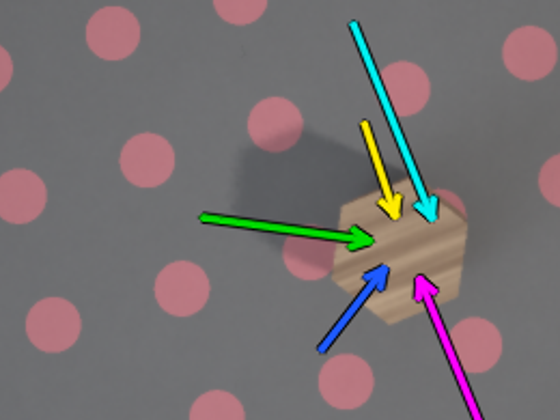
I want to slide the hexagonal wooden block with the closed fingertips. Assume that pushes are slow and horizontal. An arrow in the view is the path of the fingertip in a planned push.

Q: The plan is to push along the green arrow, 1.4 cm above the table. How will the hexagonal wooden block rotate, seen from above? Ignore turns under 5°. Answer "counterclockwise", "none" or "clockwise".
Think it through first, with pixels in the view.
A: The push goes from [203, 217] to [369, 240].
In the view, it goes mostly right.
The center of mass is at [402, 244].
The push's line passes through the center of mass.
Pushing right, through the center of mass, slides it with almost no turn.
Answer: none
